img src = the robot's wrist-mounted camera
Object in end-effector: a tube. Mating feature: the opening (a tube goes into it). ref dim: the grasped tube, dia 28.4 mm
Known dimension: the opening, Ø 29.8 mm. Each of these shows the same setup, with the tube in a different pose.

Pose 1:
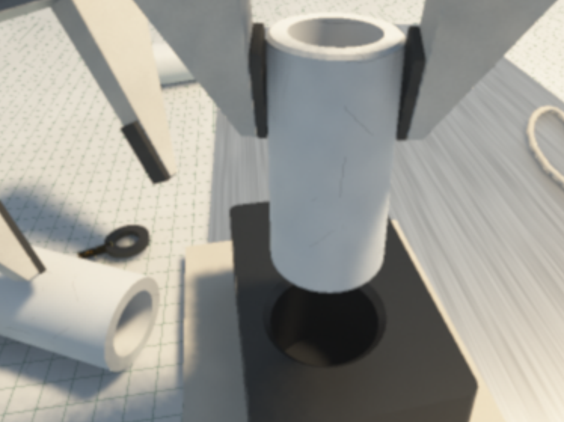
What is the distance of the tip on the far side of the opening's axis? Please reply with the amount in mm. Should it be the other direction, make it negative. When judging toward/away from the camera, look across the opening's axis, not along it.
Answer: 0.0

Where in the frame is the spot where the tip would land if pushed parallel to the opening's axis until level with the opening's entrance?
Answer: [324, 312]

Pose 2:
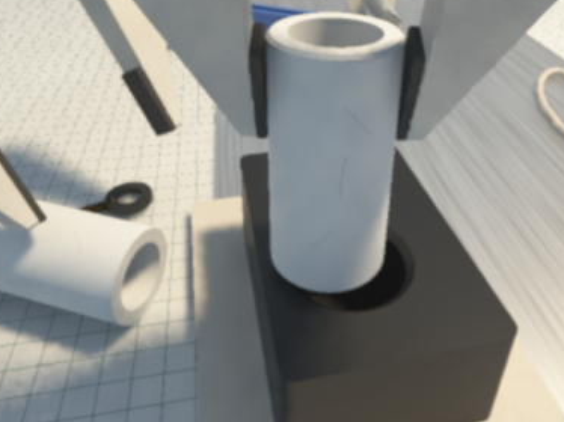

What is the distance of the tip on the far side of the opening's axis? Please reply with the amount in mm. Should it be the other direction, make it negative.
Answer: -0.5

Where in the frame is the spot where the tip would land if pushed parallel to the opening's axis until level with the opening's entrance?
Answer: [326, 257]

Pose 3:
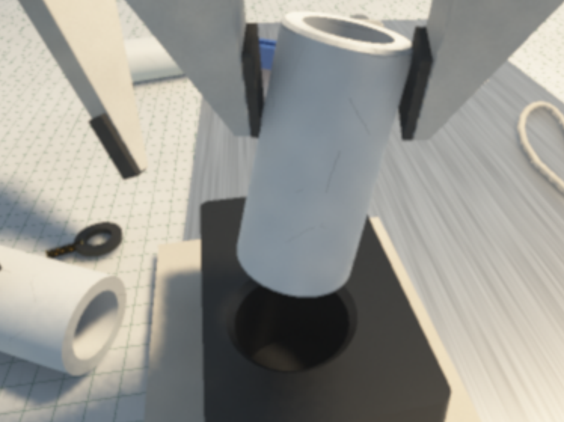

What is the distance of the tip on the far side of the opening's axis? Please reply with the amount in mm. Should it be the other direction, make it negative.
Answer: +2.1

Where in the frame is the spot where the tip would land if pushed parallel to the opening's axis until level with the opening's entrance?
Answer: [294, 307]

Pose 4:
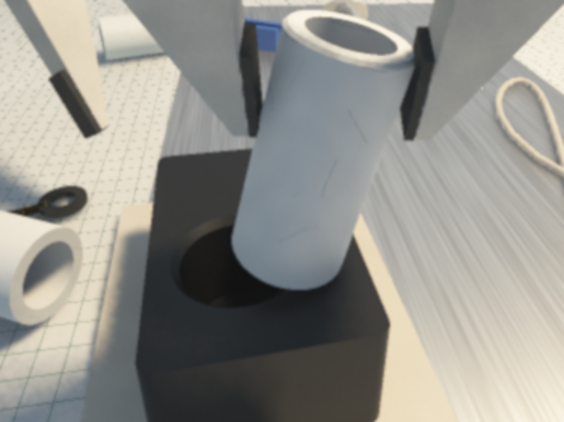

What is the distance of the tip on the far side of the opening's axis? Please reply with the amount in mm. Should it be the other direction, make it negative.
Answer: -1.5

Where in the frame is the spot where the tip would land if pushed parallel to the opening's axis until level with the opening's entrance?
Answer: [288, 256]

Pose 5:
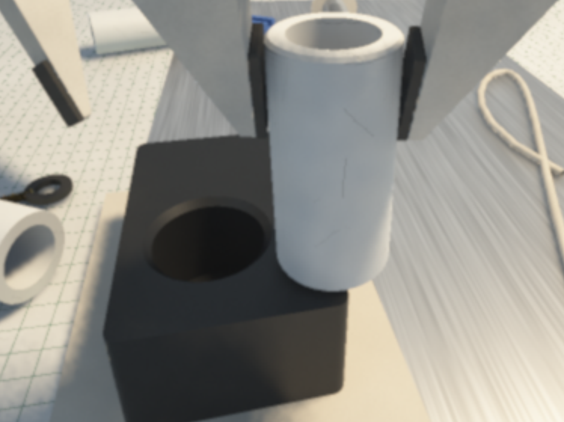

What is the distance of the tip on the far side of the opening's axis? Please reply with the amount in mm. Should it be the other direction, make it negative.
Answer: -9.6

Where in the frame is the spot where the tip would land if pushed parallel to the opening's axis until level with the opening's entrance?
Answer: [332, 252]

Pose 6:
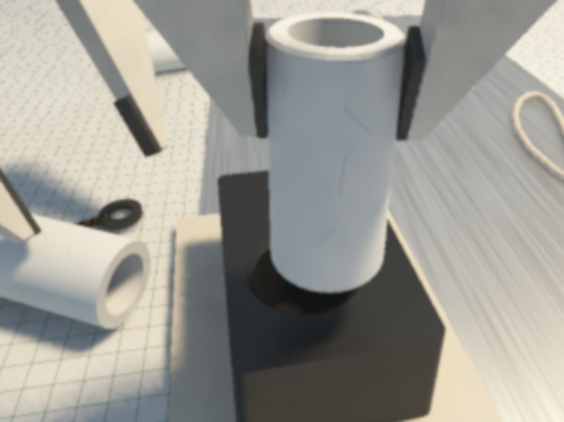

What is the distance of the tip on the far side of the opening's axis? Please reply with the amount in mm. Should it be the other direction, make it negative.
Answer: -11.3

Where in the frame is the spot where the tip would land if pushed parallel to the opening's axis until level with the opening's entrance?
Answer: [325, 299]

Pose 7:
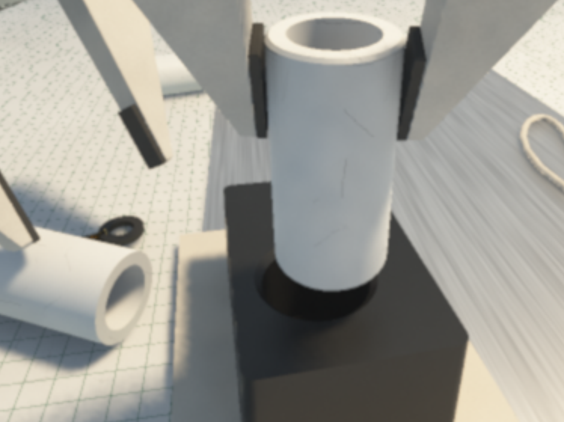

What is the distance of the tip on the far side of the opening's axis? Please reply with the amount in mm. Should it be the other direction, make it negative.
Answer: -5.0

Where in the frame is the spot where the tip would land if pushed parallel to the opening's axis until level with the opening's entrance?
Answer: [329, 287]

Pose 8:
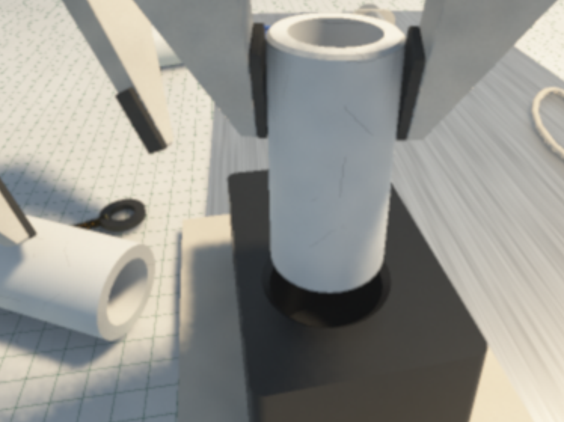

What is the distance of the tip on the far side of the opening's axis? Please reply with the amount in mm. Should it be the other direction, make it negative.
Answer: -0.2

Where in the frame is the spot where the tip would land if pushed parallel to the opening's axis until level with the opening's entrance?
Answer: [326, 275]
